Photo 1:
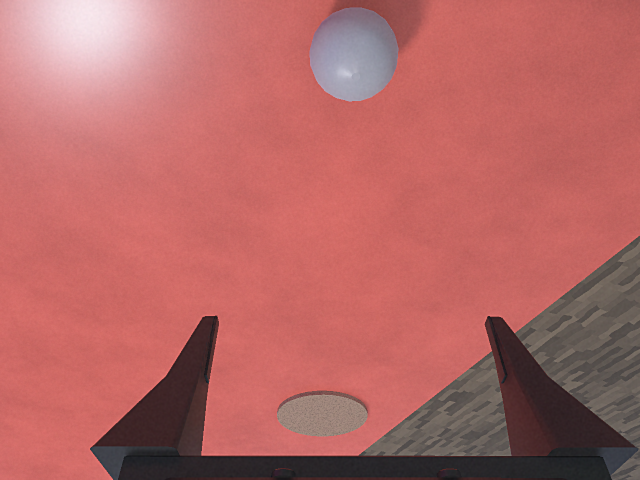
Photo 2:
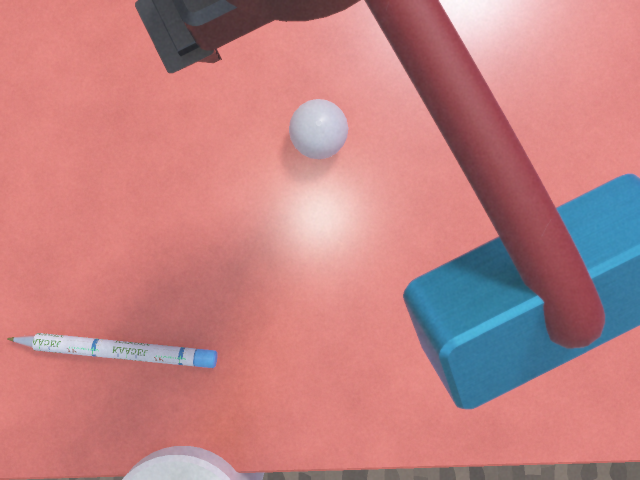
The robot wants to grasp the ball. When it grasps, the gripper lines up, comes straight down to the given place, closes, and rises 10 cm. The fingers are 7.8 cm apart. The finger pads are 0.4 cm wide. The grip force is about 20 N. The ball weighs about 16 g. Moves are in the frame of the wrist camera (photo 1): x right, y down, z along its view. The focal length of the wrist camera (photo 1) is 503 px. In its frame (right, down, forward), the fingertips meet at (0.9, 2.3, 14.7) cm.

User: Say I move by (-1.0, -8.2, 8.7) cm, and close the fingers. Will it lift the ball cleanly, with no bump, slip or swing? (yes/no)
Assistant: no

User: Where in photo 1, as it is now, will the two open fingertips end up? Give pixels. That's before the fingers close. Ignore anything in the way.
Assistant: (233, 113) and (401, 114)
